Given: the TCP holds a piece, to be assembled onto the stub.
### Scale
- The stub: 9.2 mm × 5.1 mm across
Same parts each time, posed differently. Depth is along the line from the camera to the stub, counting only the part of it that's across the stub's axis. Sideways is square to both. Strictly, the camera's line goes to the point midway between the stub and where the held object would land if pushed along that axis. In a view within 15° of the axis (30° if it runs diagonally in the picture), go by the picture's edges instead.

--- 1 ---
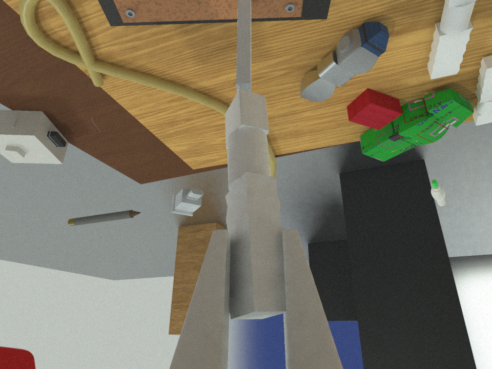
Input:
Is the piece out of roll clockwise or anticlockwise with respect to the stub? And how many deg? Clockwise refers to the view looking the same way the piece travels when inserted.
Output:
clockwise, 27°
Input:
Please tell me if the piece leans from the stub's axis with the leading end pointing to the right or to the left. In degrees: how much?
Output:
left, 3°
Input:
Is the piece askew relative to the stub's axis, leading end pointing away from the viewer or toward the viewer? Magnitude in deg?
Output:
away, 4°
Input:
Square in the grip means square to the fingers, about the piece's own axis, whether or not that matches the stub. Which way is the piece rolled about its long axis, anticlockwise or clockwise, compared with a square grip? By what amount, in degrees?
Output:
clockwise, 26°
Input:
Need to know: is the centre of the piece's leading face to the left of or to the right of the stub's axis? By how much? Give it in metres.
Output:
right, 0.0002 m
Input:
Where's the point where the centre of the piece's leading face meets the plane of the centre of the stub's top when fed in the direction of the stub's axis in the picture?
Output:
x=244, y=95

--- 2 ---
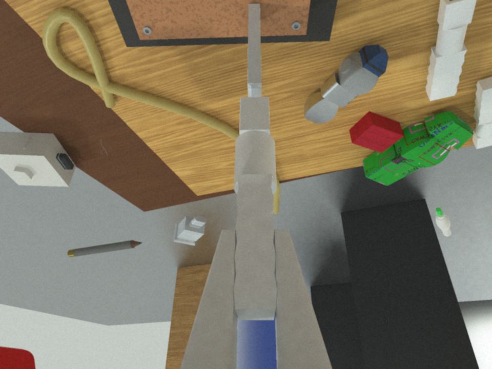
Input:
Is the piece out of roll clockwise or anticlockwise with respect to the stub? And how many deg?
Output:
0°
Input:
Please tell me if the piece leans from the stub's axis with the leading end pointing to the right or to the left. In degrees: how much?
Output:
0°
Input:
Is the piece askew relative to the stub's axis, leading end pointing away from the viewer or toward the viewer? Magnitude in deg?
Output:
0°
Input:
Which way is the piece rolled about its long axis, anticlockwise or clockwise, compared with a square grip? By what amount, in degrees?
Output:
0°
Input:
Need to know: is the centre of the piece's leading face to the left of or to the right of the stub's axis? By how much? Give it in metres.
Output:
0.0000 m
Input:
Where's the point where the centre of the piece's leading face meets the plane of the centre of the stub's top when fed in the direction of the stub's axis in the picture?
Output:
x=254, y=95

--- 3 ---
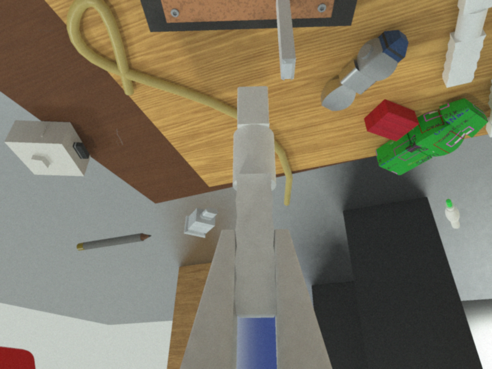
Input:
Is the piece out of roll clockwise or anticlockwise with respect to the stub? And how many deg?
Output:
0°
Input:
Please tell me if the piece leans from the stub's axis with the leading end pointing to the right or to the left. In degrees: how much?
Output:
0°
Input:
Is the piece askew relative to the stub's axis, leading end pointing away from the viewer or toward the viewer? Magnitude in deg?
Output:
toward, 7°
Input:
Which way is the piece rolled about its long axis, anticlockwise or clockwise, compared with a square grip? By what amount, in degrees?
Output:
0°
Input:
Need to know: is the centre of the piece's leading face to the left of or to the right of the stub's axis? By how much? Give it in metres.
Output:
left, 0.0131 m
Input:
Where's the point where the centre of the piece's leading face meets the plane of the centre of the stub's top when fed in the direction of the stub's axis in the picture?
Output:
x=253, y=65

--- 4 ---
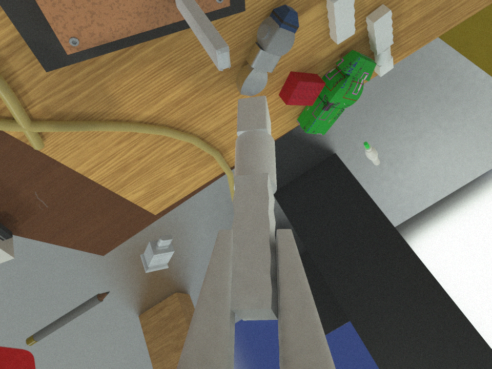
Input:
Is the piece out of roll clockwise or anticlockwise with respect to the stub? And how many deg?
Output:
anticlockwise, 8°
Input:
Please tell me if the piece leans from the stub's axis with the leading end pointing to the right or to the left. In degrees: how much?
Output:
right, 24°
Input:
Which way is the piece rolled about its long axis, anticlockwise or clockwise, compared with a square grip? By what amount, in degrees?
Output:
anticlockwise, 8°
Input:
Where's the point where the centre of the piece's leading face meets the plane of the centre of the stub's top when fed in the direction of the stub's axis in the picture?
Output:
x=227, y=71

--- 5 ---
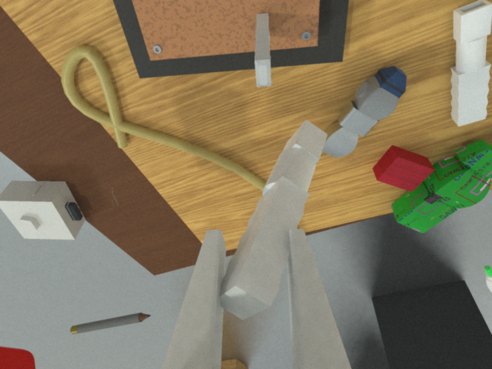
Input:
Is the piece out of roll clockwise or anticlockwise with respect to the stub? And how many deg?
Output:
clockwise, 33°
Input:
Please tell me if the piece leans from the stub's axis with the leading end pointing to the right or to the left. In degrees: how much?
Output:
right, 19°
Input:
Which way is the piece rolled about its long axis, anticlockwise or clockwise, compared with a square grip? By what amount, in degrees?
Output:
clockwise, 29°
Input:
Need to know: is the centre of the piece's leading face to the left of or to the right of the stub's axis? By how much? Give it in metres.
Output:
right, 0.0130 m
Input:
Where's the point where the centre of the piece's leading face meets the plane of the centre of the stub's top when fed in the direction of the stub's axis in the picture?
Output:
x=305, y=134

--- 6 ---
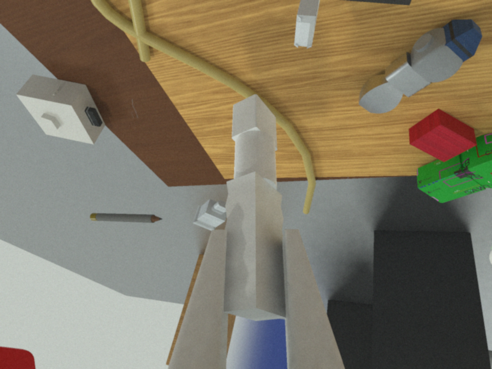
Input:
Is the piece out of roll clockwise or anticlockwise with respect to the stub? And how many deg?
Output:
anticlockwise, 31°
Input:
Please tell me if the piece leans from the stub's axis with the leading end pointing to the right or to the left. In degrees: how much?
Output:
left, 12°
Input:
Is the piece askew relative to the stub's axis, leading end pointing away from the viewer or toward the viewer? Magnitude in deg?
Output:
away, 2°
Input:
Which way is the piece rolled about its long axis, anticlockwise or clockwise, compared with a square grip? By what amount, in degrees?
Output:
anticlockwise, 31°
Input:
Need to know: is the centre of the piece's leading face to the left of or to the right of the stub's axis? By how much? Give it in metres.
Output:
left, 0.0091 m
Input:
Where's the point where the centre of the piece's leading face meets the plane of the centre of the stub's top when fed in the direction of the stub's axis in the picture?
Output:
x=256, y=106

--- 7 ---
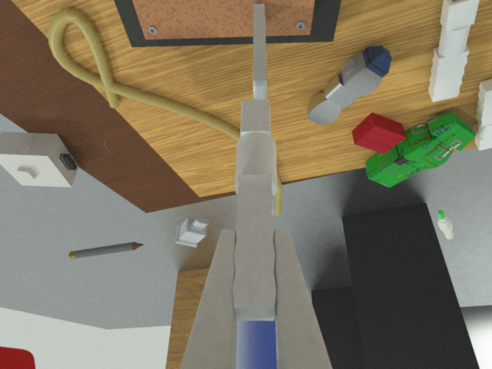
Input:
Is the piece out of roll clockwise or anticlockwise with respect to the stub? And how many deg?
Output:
anticlockwise, 1°
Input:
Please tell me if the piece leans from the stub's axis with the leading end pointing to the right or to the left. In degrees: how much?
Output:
0°
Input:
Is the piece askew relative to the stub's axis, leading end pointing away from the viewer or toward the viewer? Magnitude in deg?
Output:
away, 1°
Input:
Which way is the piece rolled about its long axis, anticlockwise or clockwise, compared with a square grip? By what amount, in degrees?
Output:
anticlockwise, 1°
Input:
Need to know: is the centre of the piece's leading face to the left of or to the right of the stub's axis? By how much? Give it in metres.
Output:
left, 0.0014 m
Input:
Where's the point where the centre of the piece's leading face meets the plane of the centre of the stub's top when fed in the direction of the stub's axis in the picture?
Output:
x=256, y=95

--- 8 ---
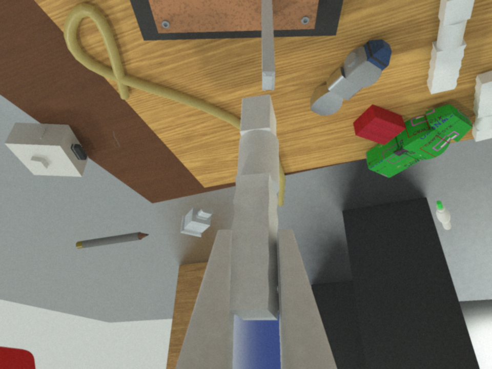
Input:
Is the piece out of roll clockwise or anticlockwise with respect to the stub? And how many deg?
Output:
anticlockwise, 11°
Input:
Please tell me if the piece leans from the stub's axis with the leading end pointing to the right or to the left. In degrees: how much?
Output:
right, 1°
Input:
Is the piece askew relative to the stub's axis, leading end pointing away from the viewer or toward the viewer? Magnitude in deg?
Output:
toward, 1°
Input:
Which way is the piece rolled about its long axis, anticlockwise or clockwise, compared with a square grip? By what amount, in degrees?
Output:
anticlockwise, 11°
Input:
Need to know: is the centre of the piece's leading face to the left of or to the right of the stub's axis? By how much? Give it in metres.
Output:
left, 0.0035 m
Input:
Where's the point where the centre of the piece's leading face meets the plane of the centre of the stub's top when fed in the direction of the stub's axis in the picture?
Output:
x=259, y=71
